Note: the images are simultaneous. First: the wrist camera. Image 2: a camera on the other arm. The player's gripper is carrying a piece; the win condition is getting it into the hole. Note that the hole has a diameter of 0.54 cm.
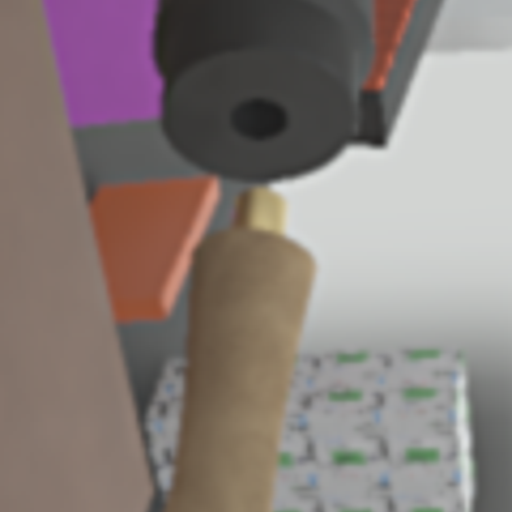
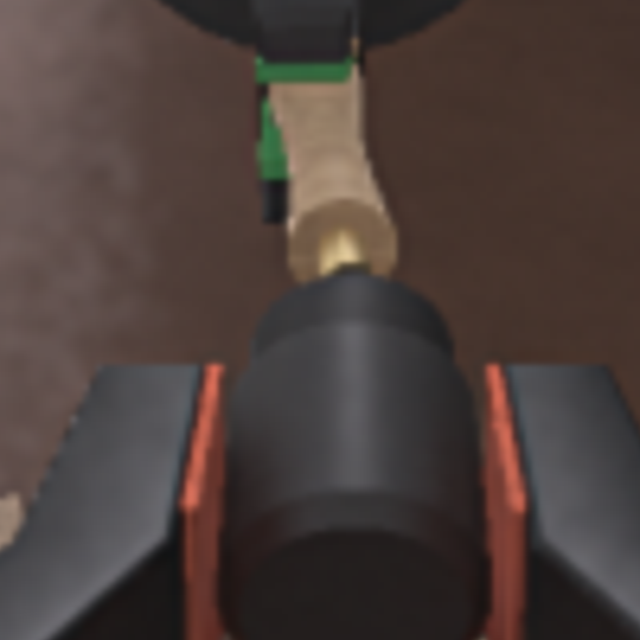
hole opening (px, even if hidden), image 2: (352, 354)
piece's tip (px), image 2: (348, 282)
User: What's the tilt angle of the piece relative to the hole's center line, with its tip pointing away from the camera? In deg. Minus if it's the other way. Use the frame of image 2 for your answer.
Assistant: -6
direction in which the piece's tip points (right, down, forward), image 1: [0.09, -0.93, 0.35]
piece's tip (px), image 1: (262, 203)
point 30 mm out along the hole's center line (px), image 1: (247, 386)
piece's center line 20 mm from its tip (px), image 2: (331, 186)
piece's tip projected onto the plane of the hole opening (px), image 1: (265, 121)
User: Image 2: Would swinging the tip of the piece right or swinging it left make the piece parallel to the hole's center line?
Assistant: left
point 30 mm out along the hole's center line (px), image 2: (350, 175)
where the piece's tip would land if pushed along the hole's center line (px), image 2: (348, 349)
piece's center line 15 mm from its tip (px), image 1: (241, 349)
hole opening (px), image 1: (259, 119)
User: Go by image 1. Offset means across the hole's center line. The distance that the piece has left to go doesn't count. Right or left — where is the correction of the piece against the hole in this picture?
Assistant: Left
